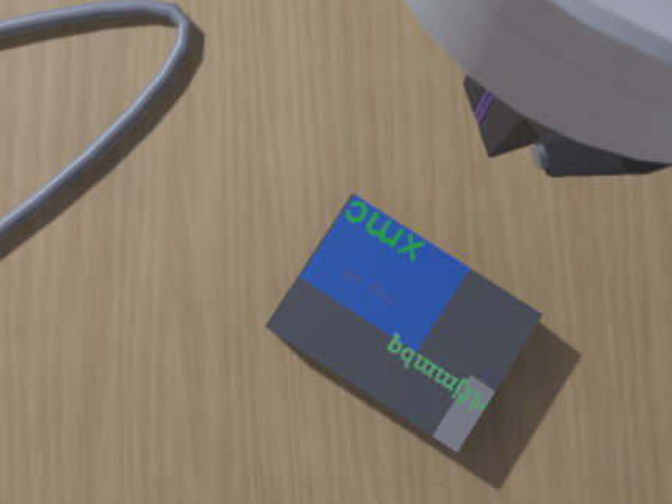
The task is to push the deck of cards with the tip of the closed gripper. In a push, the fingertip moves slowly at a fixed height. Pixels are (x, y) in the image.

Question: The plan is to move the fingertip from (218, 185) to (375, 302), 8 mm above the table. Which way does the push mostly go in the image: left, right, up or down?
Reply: right

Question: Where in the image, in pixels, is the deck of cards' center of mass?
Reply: (402, 321)

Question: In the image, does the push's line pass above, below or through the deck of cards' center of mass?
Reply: Through it

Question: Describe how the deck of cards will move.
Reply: It slides along with almost no turn.
